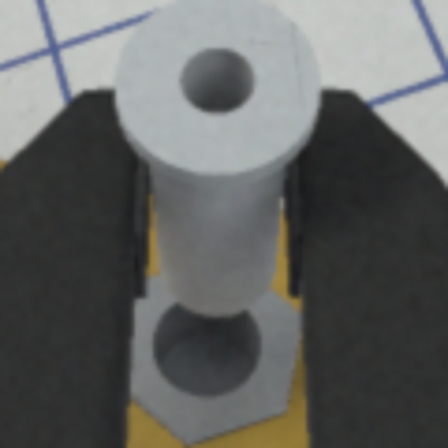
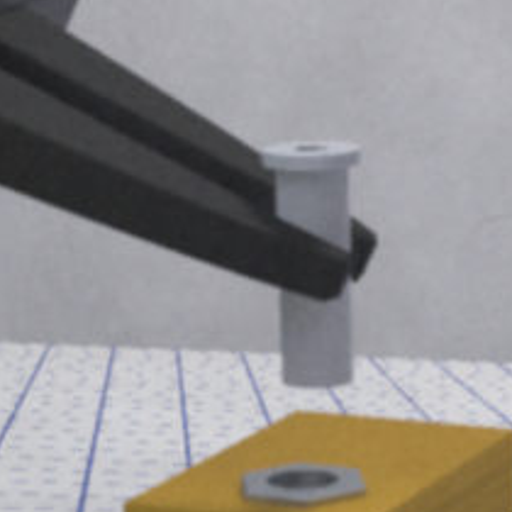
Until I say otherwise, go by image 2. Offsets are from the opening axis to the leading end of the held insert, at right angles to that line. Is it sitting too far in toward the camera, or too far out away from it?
Too far in toward the camera
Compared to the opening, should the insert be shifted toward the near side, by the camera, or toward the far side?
Toward the far side, 1.6 mm.
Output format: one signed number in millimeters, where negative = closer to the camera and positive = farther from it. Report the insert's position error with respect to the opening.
-1.6
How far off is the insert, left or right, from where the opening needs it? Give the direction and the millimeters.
2.4 mm right
